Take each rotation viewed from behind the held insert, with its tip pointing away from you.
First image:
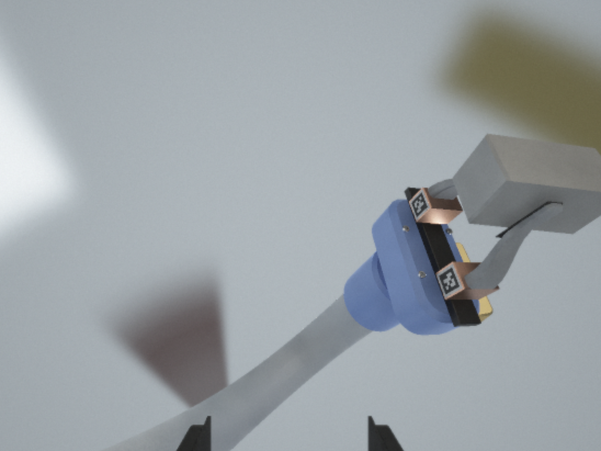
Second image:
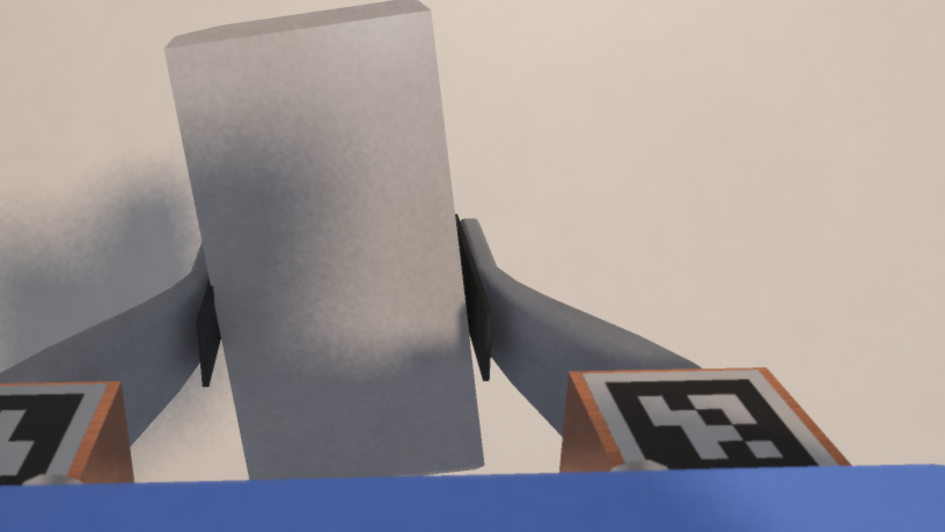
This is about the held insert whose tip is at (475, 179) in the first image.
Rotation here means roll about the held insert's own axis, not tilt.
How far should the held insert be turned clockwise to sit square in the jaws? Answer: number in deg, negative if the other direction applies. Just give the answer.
-3
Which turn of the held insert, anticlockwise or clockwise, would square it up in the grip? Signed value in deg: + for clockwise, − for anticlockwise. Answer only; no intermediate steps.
-3
